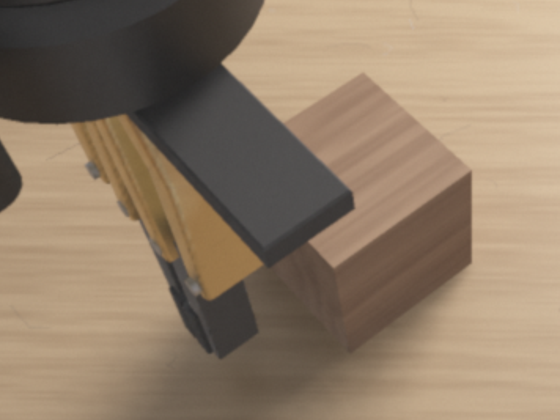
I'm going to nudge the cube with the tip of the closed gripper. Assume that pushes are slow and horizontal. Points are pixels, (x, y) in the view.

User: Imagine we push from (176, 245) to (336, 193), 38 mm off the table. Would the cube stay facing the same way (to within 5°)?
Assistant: Yes
